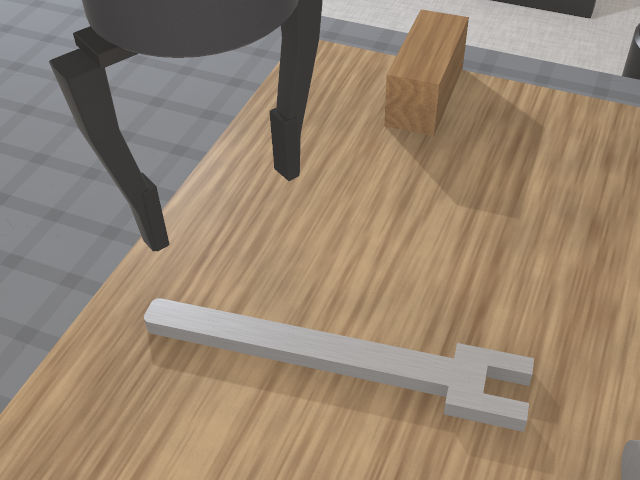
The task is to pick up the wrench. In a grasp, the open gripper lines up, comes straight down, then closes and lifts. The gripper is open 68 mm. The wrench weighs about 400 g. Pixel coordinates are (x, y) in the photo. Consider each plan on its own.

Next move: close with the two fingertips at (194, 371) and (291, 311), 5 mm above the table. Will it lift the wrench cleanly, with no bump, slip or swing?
No.

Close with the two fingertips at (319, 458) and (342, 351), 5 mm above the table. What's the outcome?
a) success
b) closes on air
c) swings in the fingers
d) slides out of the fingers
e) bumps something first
e

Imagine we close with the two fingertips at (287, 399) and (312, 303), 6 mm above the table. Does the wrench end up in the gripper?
Yes.

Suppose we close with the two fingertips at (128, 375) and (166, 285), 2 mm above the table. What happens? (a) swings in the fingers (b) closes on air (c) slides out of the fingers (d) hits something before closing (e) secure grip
a

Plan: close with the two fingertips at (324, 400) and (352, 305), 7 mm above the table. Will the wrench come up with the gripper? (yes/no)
yes

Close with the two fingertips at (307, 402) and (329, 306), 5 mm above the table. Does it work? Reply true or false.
true

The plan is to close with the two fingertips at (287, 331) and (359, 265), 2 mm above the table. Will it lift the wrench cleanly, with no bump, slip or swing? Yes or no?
No

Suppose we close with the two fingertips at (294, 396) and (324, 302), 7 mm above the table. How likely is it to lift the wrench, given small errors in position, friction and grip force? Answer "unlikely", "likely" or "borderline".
likely
